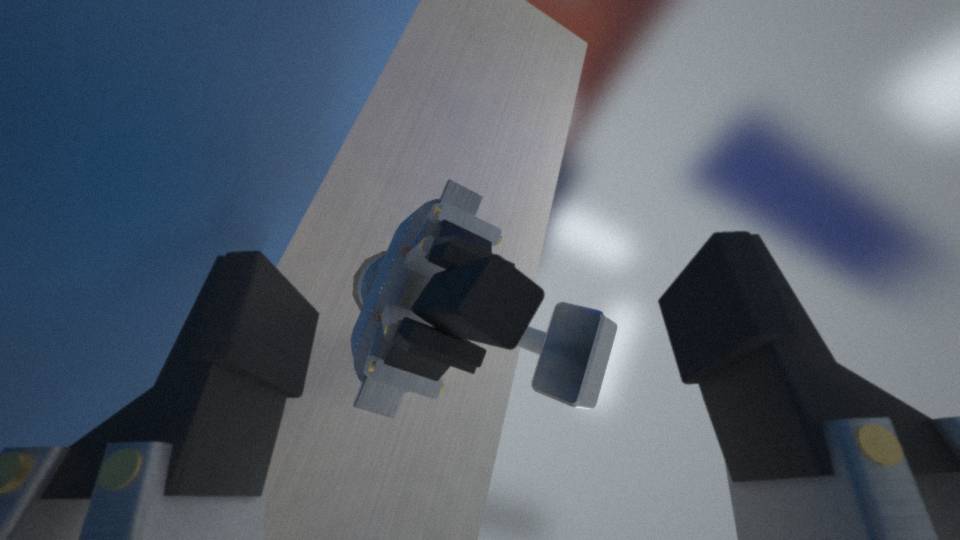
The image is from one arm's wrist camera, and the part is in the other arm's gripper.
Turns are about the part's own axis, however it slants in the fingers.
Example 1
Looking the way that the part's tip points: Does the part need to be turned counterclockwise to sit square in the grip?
No
